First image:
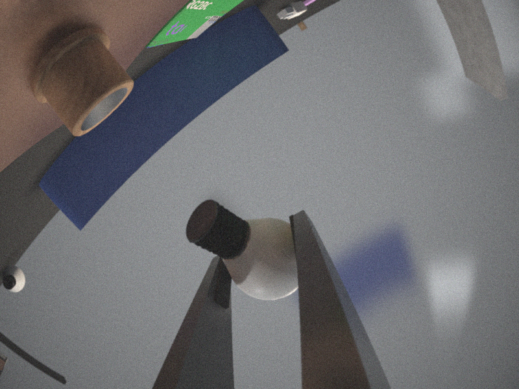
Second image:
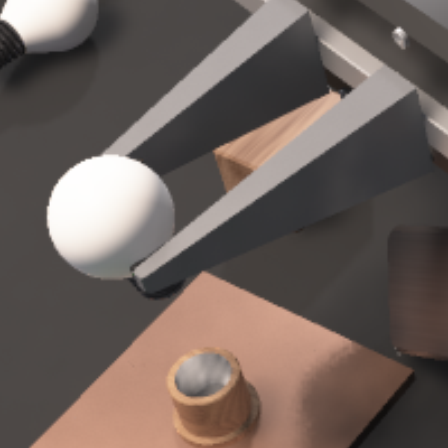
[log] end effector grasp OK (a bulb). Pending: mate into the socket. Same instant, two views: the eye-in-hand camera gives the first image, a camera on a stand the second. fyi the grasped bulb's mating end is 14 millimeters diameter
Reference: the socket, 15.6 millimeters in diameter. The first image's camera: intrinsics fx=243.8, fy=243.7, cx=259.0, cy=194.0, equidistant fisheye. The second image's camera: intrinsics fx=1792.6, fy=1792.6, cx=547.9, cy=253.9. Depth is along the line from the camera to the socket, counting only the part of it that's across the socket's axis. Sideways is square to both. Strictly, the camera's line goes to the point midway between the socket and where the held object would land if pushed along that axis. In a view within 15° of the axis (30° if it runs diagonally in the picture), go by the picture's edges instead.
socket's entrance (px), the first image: (104, 109)
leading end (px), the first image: (199, 219)
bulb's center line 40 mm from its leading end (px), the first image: (282, 266)
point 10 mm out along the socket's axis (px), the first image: (128, 138)
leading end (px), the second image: (162, 277)
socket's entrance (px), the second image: (203, 375)
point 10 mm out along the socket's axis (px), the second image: (194, 351)
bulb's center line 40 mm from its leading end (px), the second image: (96, 200)
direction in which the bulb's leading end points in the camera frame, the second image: [0.20, 0.47, 0.86]
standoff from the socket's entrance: 39.4 mm
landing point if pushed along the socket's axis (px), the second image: (200, 373)
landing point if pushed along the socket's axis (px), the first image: (102, 111)

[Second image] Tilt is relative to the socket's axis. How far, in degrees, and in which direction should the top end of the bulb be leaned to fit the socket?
11° to the right

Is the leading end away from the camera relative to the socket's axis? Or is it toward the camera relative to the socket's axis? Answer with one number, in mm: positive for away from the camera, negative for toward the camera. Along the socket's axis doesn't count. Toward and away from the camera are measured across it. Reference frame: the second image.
+0.9

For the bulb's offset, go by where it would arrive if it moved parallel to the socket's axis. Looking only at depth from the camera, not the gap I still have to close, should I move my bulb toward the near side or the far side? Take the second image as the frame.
Toward the near side.

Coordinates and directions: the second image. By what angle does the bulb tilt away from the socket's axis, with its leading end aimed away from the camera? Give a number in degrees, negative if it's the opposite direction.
+10

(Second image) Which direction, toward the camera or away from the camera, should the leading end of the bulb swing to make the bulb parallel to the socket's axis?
toward

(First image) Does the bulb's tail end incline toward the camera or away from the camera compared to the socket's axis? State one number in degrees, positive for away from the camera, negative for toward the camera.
+8
